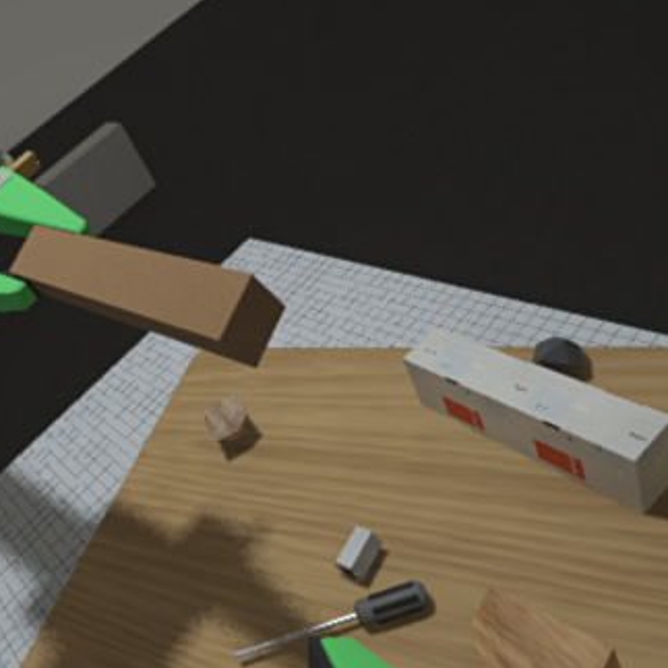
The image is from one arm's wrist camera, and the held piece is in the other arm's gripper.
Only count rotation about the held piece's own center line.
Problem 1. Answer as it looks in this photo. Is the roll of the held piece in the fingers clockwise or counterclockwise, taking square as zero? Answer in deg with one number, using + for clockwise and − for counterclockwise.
-20

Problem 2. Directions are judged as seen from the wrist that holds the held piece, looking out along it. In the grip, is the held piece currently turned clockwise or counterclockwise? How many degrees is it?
Clockwise, 20°

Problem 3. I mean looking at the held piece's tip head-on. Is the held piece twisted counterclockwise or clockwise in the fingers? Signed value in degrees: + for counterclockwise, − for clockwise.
20
